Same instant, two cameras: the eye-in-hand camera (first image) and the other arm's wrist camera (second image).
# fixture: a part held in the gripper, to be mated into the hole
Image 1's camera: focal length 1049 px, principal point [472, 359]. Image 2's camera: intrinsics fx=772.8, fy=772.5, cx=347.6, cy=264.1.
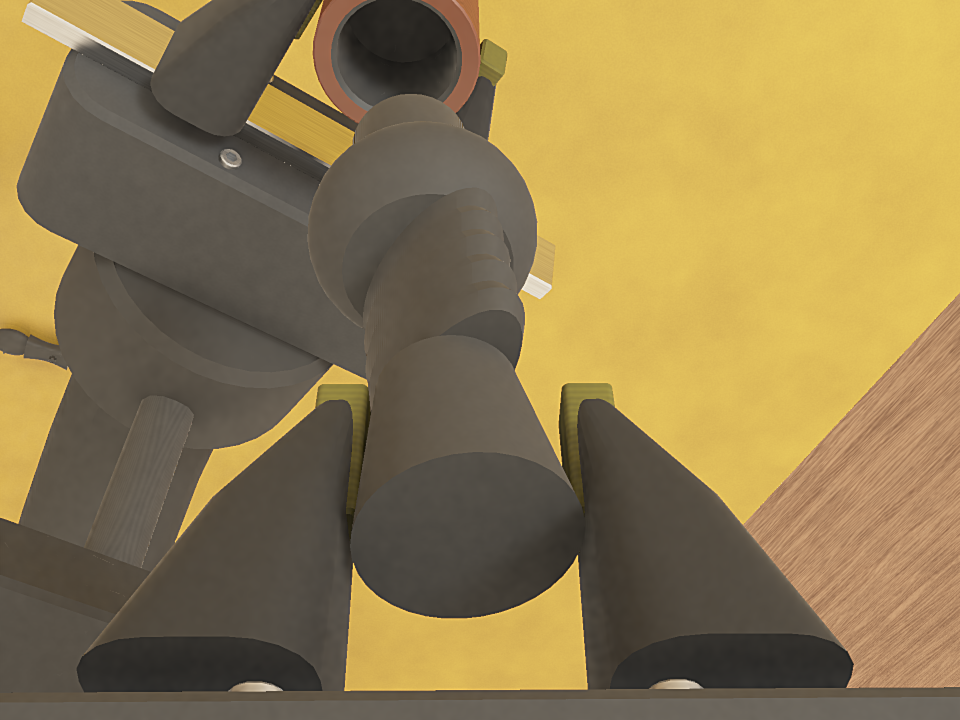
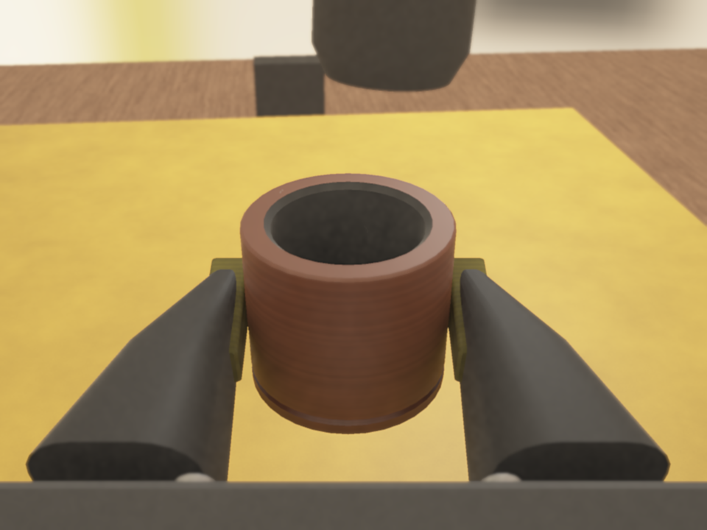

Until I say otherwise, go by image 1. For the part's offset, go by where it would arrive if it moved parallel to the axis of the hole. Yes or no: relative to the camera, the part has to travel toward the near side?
Yes

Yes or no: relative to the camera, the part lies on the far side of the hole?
Yes

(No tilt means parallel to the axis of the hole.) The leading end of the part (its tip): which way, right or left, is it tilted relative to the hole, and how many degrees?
Left, 5.5°

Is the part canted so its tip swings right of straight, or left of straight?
Left

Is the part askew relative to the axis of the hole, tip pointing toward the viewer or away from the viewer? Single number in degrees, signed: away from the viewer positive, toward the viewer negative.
4.3

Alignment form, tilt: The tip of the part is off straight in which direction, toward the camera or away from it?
The tip is off straight by 4.3° away from the camera.
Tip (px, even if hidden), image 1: [409, 139]
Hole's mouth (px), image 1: [396, 59]
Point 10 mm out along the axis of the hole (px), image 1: [394, 81]
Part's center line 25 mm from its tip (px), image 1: [418, 204]
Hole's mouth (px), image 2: [348, 219]
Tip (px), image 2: [388, 76]
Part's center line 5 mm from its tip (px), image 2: [391, 37]
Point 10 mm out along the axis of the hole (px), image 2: [348, 159]
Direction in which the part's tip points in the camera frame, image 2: [-0.05, 0.89, 0.45]
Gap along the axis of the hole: 2.33 cm
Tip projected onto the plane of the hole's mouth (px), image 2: [383, 227]
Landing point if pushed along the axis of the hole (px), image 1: [413, 82]

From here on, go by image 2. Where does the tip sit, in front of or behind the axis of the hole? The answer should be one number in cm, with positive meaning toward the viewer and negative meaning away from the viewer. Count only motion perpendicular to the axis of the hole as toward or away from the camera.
0.23
